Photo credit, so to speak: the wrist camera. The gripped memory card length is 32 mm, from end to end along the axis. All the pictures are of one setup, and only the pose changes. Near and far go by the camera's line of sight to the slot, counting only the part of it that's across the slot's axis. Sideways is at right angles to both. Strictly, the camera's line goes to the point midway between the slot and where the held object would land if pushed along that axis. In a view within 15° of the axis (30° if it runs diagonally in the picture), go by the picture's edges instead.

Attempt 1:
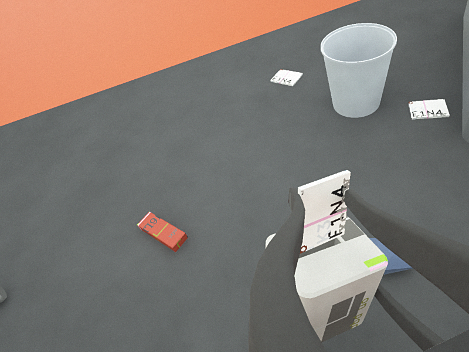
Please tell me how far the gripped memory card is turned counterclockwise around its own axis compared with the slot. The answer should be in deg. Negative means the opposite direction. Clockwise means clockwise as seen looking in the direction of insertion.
4
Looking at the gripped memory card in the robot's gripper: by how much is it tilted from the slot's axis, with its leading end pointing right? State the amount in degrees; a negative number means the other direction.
7
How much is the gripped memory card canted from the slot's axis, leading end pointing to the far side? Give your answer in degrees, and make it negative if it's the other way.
-7
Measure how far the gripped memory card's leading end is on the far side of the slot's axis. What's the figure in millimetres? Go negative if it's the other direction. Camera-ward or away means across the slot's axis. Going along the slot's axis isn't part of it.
-6.0
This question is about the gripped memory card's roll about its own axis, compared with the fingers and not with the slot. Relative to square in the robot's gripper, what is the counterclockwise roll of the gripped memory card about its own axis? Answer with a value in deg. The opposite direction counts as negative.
30
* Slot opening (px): (315, 247)
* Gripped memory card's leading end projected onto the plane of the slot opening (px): (317, 258)
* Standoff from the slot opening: 10.7 mm

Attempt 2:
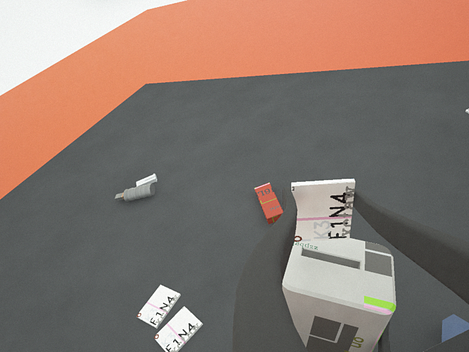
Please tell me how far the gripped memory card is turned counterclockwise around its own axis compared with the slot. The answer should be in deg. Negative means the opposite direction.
14
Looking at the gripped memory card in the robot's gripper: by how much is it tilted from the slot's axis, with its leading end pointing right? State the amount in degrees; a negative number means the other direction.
7
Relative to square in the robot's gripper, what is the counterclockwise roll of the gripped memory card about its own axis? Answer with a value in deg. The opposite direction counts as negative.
0
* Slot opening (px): (330, 258)
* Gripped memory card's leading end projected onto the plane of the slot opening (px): (317, 254)
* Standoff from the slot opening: 10.9 mm

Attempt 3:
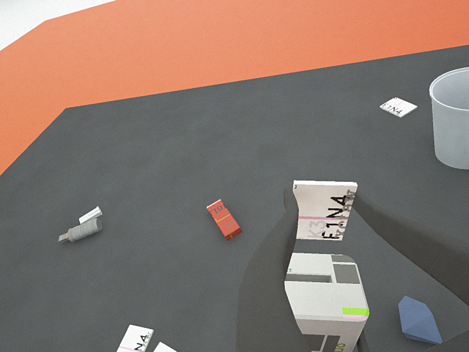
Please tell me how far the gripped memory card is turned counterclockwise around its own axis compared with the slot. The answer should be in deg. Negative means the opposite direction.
0
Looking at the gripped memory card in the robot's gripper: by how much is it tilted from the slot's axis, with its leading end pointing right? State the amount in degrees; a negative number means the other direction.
0
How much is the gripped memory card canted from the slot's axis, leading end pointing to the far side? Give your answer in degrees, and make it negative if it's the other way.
0
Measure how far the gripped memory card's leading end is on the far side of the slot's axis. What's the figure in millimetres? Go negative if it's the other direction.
0.0
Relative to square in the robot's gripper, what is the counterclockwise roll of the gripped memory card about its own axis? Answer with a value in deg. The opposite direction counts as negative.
0
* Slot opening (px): (305, 277)
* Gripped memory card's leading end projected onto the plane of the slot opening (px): (305, 277)
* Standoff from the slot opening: 29.7 mm

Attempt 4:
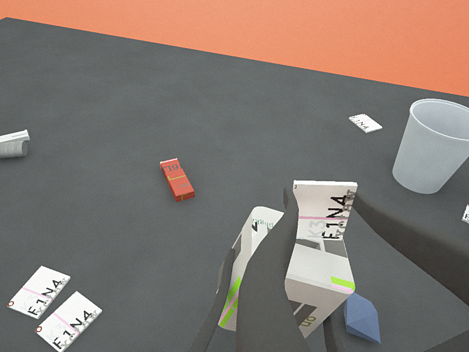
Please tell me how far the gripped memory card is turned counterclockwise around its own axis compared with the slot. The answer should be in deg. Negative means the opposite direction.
0
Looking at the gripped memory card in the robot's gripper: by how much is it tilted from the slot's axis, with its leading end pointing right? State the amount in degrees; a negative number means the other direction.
17
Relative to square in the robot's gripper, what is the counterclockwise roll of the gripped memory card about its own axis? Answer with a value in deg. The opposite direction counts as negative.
0
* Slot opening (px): (294, 238)
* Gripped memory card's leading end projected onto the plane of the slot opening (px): (309, 243)
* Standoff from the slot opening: 4.3 mm

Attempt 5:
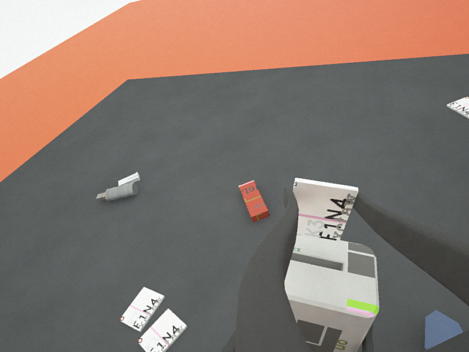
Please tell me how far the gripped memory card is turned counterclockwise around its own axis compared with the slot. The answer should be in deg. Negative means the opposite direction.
4
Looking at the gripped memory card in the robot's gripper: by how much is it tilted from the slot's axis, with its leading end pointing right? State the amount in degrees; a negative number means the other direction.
-2
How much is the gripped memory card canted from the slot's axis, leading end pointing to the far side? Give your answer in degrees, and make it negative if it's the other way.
1
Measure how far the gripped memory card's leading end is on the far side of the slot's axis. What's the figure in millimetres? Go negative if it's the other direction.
5.8
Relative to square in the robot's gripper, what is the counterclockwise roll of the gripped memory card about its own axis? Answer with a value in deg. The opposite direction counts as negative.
-8
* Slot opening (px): (313, 260)
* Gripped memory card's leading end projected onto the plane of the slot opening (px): (308, 248)
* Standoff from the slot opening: 8.6 mm

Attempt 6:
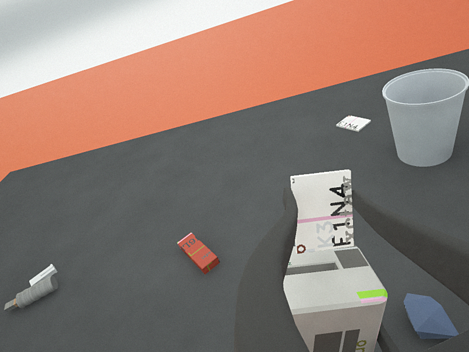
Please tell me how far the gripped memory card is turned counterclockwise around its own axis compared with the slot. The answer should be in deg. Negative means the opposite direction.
1
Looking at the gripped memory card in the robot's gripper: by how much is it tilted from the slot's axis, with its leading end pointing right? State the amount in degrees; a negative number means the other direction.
9
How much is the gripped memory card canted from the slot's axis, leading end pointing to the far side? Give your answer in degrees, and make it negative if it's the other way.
-18
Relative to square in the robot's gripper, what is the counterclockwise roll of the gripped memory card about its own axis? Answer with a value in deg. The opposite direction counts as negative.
9
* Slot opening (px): (307, 268)
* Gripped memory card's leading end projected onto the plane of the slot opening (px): (322, 270)
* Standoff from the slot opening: 11.7 mm

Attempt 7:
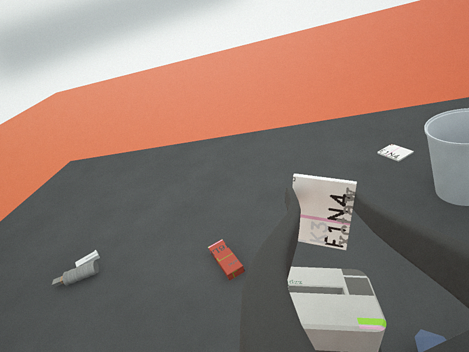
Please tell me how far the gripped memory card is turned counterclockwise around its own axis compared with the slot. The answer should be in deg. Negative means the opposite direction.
-16
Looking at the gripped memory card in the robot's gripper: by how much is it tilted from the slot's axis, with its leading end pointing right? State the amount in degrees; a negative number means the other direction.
2
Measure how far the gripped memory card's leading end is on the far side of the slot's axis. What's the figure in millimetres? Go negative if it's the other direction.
-2.6
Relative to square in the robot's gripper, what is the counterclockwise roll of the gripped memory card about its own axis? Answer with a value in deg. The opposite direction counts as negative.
-16
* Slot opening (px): (316, 289)
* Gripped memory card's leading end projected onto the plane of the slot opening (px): (310, 291)
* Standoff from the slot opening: 28.7 mm

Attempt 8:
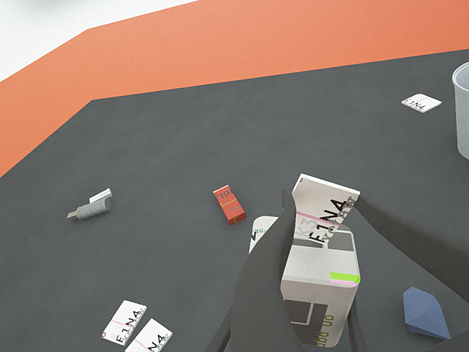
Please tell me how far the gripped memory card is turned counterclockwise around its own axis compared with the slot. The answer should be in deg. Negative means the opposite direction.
0
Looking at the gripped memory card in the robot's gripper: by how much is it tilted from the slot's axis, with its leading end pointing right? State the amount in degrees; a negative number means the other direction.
-15
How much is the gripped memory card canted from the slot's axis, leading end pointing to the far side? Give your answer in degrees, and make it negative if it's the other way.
0
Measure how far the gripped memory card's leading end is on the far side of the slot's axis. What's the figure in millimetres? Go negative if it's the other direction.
-2.8
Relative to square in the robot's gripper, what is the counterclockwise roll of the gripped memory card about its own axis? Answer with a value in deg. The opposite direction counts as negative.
-6
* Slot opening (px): (294, 240)
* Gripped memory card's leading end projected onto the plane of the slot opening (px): (298, 246)
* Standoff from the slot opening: 7.0 mm
